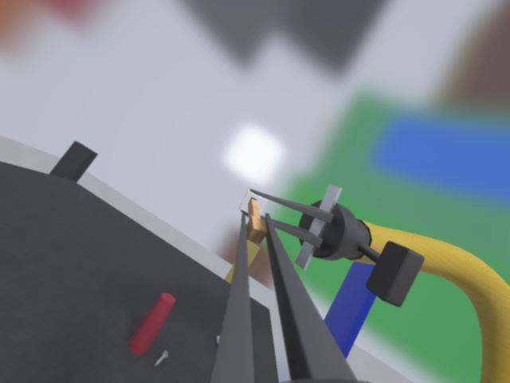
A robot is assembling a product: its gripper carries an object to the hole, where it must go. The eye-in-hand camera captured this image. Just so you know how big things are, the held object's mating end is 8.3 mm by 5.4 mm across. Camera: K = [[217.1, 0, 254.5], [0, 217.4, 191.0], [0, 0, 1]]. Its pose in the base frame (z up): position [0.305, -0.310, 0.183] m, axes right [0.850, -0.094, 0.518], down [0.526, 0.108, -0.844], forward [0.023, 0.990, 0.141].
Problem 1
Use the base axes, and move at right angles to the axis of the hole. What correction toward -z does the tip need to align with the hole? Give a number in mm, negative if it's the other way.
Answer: 0
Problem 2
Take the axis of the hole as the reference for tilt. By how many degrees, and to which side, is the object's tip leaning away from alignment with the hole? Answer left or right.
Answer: 3 degrees, left
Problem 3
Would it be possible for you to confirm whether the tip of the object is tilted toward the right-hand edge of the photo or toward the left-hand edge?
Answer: It is tilted toward the left-hand edge.
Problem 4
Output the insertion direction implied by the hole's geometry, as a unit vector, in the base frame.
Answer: [0.00, 0.99, 0.14]
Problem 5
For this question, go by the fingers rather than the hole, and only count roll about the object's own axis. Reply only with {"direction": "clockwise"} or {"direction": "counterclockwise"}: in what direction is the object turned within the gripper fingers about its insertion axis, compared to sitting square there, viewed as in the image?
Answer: {"direction": "clockwise"}
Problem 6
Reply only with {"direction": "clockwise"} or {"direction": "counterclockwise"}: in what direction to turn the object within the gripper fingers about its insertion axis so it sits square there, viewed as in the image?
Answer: {"direction": "counterclockwise"}
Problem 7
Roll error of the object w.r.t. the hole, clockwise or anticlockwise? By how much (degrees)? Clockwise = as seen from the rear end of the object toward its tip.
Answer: Can't tell exactly from this view: somewhere between 8° clockwise and 21° anticlockwise. A closer look or another angle would help.
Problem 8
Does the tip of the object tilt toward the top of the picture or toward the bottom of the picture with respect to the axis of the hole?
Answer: Up
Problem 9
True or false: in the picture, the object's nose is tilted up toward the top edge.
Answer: True
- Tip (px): (252, 203)
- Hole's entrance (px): (252, 202)
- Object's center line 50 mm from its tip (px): (256, 232)
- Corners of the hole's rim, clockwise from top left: (251, 196), (256, 199), (252, 207), (247, 204)
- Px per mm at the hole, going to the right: 1.0
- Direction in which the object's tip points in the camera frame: [-0.07, -0.36, 0.93]
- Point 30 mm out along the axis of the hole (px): (252, 204)
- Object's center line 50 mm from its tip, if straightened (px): (252, 208)
